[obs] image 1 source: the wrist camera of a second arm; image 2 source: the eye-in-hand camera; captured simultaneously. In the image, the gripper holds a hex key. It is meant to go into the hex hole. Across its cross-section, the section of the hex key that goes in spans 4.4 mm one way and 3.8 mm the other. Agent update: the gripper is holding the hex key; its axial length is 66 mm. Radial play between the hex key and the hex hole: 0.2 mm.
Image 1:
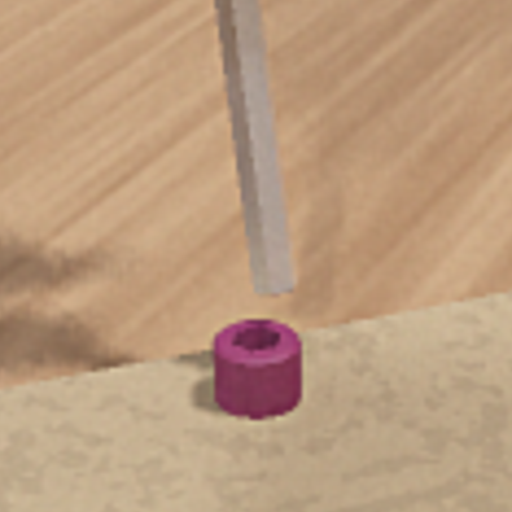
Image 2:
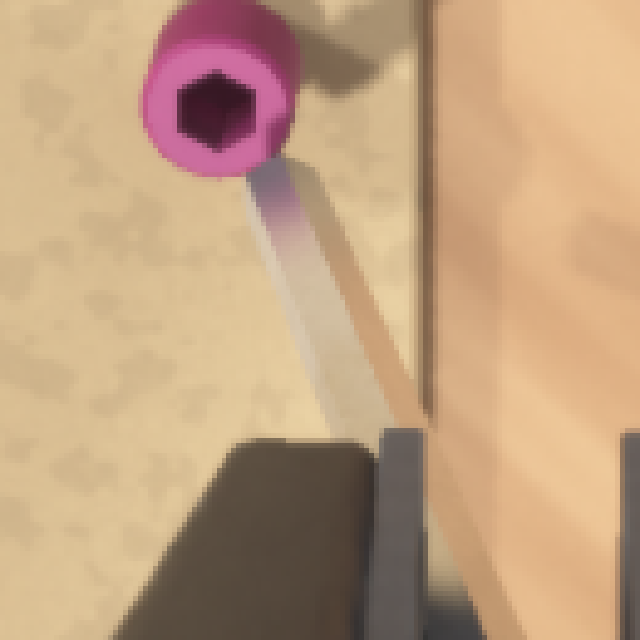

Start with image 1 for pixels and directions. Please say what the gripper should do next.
Tilt the hex key's rear end 6° right and 12° towards the camera, pivoting on its tip. Shift the hex key 1.9 mm left and 4.3 mm towards the camera. Then guide it straight in.
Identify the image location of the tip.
[276, 289]
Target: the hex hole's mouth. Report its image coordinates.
[256, 338]
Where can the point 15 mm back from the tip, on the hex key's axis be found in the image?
[255, 134]
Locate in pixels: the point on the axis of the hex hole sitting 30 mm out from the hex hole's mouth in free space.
[249, 35]
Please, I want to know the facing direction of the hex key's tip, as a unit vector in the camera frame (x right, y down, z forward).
[0.12, 0.97, 0.22]
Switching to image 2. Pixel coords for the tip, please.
[279, 188]
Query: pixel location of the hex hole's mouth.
[217, 111]
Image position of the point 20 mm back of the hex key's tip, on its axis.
[348, 354]
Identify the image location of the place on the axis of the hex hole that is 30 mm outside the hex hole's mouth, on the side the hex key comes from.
[155, 386]
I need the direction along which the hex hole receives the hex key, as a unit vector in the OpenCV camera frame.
[0.00, -0.37, 0.93]
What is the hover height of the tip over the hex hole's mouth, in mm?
2.8 mm
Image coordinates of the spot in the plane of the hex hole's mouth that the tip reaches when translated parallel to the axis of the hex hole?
[283, 166]
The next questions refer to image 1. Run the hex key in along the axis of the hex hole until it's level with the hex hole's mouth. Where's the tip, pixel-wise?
[276, 315]
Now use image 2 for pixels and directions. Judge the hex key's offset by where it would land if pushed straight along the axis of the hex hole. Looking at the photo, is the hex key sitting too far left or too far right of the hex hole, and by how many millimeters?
Too far right, 4.0 mm
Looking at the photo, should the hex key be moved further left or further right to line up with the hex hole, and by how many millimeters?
Further left, 4.0 mm
